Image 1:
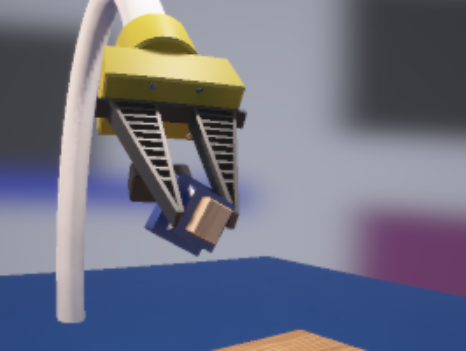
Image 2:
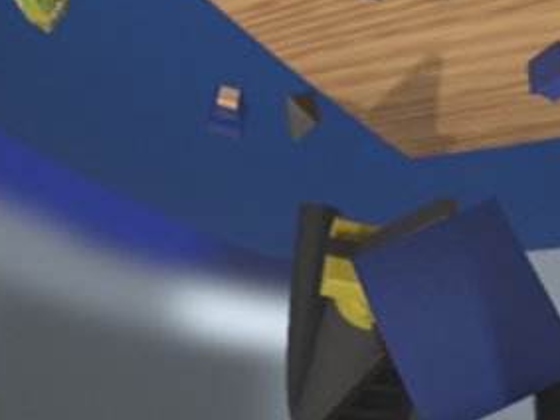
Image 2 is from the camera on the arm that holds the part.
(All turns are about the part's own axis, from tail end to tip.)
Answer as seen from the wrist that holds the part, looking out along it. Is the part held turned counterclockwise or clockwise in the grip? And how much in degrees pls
Counterclockwise, 26.5 degrees

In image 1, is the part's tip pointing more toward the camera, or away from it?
Toward

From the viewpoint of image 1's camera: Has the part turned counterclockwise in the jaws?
No
